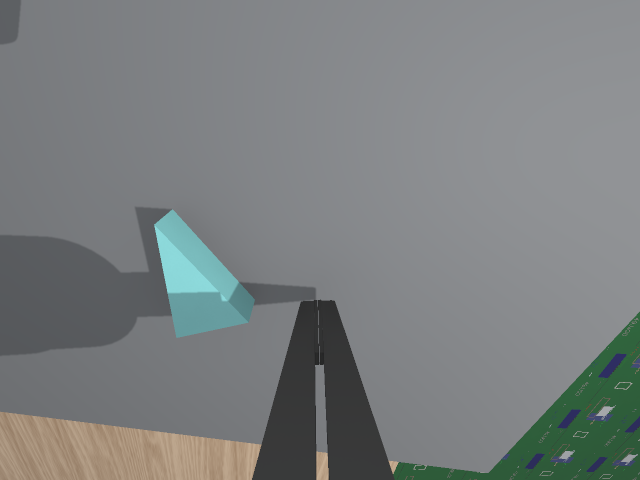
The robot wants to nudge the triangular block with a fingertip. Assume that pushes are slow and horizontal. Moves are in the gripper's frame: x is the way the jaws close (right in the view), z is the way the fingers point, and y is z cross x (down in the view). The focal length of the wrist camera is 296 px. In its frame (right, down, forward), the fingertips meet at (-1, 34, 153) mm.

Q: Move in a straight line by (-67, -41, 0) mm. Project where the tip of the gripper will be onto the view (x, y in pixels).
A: (166, 238)

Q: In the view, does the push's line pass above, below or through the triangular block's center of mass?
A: Above it

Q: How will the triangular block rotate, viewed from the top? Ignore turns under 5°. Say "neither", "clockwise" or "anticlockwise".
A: anticlockwise
